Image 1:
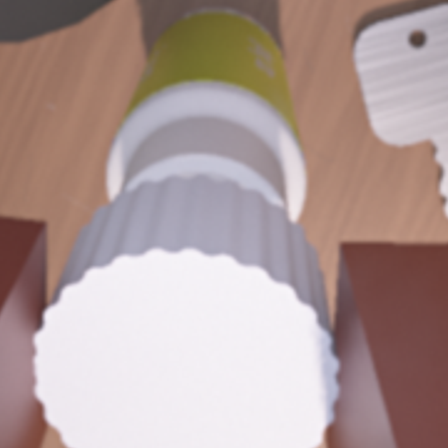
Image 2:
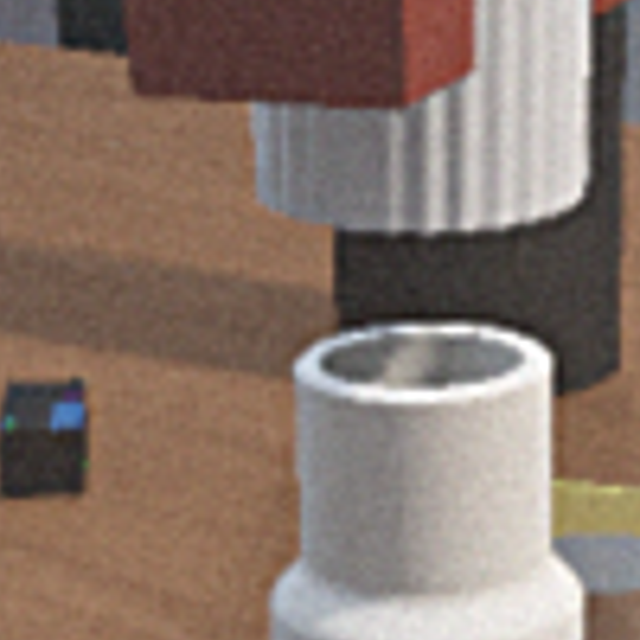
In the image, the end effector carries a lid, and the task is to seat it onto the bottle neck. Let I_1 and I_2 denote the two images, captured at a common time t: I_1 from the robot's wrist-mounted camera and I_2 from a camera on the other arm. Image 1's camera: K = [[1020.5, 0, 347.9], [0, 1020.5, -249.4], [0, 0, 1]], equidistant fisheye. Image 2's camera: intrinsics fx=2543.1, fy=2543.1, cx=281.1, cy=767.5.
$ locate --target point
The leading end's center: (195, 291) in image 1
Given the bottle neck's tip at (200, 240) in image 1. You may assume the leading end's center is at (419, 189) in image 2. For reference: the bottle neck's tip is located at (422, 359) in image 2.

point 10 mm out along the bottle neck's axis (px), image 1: (197, 273)
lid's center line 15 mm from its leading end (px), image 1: (187, 359)
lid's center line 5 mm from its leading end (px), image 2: (419, 129)
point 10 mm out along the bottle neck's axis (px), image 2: (420, 244)
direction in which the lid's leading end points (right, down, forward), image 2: [0.02, 0.89, 0.45]
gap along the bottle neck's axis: 14.7 mm
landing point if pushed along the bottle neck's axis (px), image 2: (422, 359)
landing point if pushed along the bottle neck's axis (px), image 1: (200, 240)

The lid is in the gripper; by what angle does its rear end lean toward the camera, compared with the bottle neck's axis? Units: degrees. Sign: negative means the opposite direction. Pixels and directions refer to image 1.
-1

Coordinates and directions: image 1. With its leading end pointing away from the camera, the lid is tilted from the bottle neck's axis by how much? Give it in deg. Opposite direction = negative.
-1

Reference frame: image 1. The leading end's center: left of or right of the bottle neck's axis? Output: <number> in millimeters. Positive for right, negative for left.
-0.1

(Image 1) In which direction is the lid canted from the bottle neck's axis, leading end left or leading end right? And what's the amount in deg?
right, 1 deg
